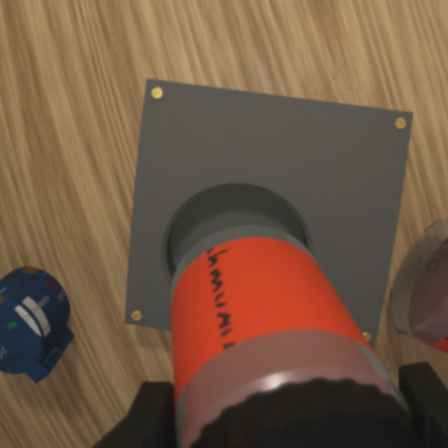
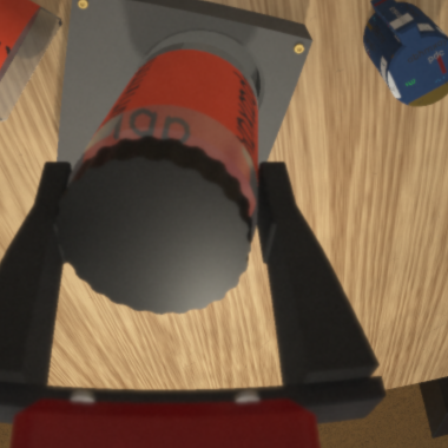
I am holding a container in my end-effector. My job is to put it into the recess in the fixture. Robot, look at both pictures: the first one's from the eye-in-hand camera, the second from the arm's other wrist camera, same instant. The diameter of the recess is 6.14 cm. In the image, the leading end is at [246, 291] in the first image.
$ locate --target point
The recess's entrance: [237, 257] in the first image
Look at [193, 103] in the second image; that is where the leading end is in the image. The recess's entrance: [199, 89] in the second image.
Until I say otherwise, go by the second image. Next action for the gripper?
Tilt the container's rear end 6° to the right and 8° further from the camera, pivoting on its leading end. Shift the container 2.8 mm to the right and 6.5 mm further from the camera. Then push it straight in.
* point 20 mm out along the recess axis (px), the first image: [237, 273]
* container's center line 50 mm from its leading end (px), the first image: [270, 369]
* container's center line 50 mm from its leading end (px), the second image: [177, 156]
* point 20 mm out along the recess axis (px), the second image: [199, 110]
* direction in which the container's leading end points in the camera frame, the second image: [0.17, -0.47, 0.87]
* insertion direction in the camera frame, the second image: [0.05, -0.60, 0.80]
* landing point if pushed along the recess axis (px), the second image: [193, 77]
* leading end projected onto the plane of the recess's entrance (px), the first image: [245, 271]
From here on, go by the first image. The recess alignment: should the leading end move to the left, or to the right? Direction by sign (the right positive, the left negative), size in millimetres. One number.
-3.4
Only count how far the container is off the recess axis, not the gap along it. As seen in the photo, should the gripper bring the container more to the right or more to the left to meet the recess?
It should bring it more to the left.
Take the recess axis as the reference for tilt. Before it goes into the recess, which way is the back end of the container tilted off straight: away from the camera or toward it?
The back end is tilted 8° away from the camera.
